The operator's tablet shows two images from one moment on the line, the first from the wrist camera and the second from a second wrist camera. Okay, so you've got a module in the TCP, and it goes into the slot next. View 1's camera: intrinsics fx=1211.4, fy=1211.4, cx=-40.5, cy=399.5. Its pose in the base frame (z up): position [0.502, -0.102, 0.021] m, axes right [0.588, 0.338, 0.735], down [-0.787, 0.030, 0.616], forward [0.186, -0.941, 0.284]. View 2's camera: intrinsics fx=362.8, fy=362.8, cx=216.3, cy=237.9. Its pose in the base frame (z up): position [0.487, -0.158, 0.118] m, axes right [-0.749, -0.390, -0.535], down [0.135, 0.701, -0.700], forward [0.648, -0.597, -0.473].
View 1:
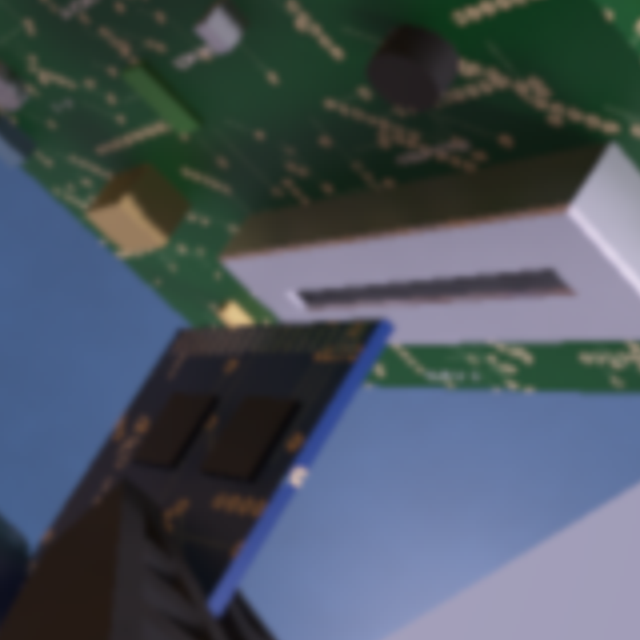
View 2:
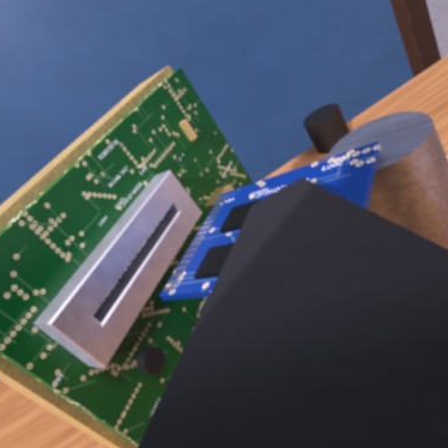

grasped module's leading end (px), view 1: [273, 326]
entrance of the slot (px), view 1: [409, 293]
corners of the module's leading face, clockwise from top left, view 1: [179, 327], [385, 315], [396, 326], [189, 335]
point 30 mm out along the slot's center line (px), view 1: [246, 535]
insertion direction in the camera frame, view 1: [0.59, -0.79, 0.19]
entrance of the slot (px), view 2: [142, 256]
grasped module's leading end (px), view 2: [195, 241]
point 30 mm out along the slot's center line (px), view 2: [237, 240]
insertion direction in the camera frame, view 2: [-0.75, 0.13, 0.65]
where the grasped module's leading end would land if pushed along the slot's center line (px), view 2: [173, 245]
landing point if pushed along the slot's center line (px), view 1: [316, 264]
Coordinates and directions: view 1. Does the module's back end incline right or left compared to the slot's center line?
right
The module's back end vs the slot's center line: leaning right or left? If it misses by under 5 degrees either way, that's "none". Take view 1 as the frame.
none
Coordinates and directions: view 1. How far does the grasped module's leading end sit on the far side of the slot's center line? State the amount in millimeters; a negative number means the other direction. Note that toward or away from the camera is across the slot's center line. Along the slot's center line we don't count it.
5.4
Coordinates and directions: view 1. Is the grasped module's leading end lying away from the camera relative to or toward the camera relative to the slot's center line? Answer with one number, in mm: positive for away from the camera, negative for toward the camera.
5.4
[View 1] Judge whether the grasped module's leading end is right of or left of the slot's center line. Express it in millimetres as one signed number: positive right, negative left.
-9.4
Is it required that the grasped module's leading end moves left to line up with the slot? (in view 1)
no
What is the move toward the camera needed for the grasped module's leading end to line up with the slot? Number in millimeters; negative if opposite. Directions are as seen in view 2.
10.7
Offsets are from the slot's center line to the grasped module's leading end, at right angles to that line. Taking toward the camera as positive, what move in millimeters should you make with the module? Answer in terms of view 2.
10.7 mm
